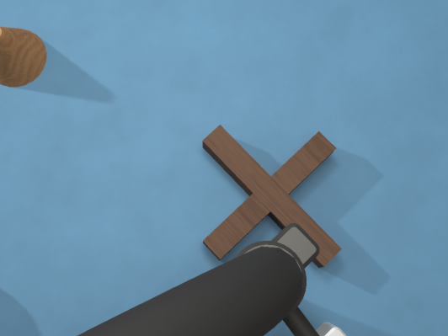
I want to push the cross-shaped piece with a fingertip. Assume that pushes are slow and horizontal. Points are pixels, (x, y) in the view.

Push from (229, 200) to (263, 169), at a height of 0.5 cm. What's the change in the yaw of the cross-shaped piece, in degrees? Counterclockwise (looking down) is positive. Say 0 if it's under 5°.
-24
